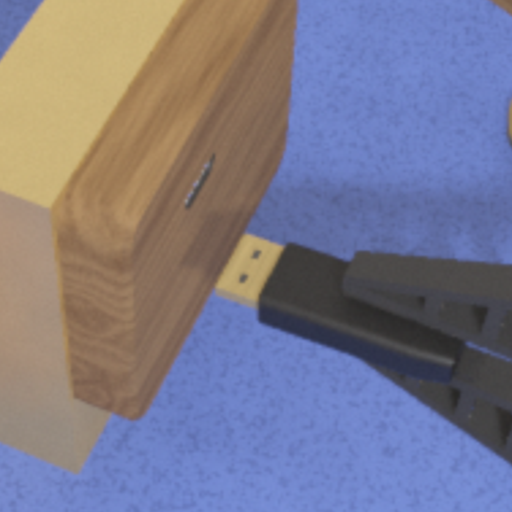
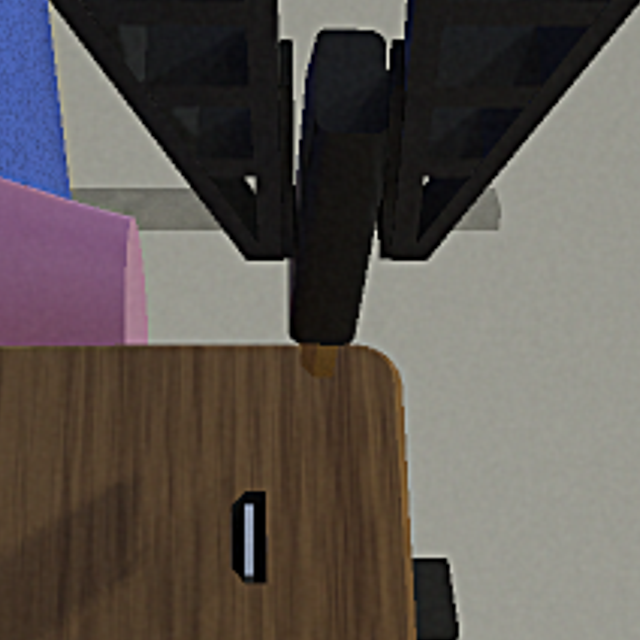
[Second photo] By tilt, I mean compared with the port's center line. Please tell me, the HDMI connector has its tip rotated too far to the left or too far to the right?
Too far to the left.
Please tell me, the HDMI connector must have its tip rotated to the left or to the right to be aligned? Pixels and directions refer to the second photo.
To the right.
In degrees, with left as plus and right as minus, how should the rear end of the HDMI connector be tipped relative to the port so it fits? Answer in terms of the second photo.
+2.8°
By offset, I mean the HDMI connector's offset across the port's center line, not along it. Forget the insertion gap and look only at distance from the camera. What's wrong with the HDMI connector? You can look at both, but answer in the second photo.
Too far from the camera.
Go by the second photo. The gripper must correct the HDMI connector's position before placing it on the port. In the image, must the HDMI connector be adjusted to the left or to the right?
To the left
